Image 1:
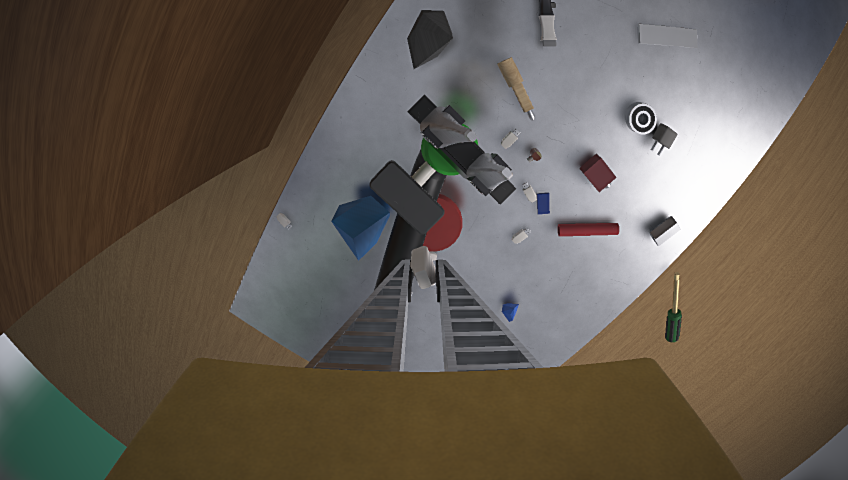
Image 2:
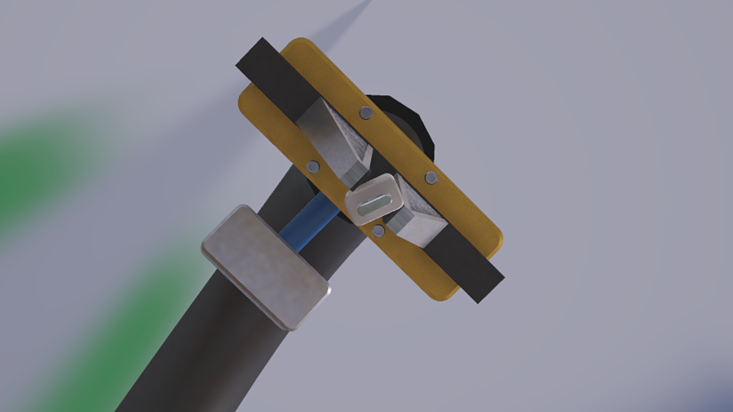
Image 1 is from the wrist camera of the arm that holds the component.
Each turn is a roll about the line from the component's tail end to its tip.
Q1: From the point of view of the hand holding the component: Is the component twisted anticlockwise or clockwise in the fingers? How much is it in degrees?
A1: Anticlockwise, 21°
